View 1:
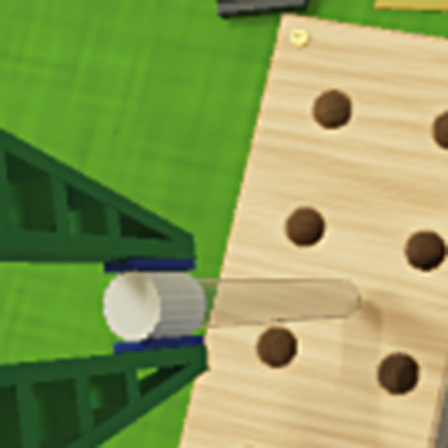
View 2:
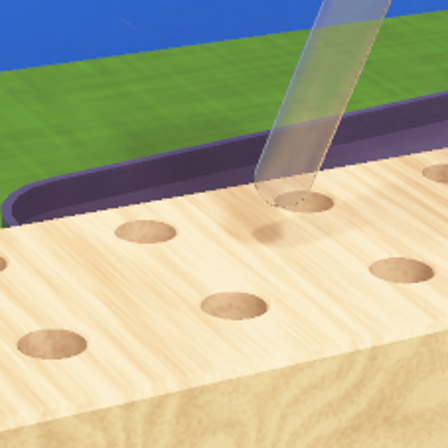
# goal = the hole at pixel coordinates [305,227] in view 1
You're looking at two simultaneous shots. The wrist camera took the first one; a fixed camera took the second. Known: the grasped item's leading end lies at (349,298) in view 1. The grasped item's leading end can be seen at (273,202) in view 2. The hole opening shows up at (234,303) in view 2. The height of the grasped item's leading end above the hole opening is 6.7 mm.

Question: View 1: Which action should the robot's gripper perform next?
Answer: Tilt the grasped item's tail end 16° to the right and 8° toward the top of the picture, pivoting on its tip. Move the grasped item 11 mm to the left and 17 mm toward the top of the picture. Then slide it straight in.
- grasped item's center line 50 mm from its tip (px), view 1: (215,303)
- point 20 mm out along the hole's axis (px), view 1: (283,207)
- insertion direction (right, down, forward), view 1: [0.17, 0.13, 0.98]
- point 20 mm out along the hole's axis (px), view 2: (240,163)
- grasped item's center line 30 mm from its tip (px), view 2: (351,14)
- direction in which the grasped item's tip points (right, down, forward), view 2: [-0.30, 0.74, 0.61]
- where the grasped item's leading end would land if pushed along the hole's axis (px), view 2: (271,245)
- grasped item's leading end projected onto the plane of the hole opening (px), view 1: (354,302)
